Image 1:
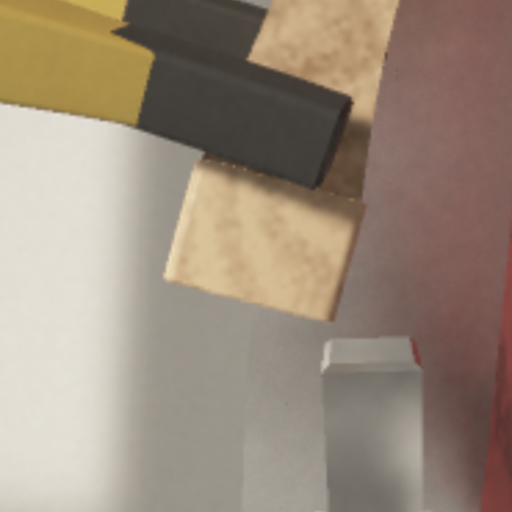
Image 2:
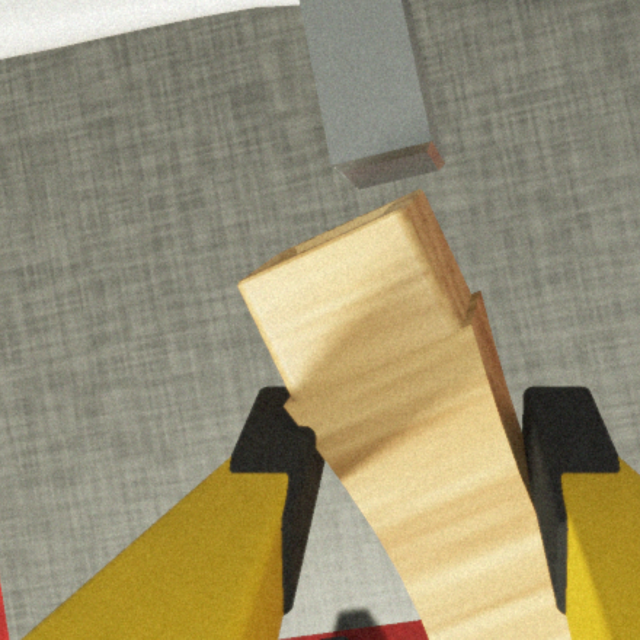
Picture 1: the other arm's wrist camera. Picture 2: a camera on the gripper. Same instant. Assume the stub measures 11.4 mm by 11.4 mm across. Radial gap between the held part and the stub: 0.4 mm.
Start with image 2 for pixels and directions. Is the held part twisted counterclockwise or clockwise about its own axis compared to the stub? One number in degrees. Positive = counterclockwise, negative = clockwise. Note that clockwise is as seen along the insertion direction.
+3.3

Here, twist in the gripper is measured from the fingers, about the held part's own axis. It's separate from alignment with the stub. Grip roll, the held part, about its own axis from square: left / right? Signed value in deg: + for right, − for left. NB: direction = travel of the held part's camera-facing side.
-6.6

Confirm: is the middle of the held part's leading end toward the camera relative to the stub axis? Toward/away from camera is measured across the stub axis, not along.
yes

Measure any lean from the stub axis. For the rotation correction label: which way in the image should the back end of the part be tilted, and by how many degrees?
Left, 13.9°

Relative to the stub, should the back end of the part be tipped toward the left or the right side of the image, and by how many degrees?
Toward the left side, 13.9 degrees

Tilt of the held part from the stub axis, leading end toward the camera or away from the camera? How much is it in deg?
15.5 degrees toward

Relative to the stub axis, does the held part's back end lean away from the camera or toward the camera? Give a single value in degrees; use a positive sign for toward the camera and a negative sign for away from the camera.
-15.5
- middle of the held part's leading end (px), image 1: (251, 297)
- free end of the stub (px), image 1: (370, 349)
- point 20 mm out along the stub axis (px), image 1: (367, 182)
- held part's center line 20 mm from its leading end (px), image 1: (300, 124)
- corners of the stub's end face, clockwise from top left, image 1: (331, 339), (409, 337), (414, 361), (328, 363)
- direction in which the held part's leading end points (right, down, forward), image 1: [-0.27, 0.95, 0.13]
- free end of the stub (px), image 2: (391, 171)
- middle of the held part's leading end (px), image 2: (334, 232)
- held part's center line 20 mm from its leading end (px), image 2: (417, 407)
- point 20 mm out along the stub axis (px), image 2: (427, 343)
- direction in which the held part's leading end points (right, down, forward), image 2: [-0.42, -0.90, -0.08]
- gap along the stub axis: 8.2 mm
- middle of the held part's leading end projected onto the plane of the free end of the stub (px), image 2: (319, 156)
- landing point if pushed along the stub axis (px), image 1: (256, 367)

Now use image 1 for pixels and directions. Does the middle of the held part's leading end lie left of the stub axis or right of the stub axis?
left
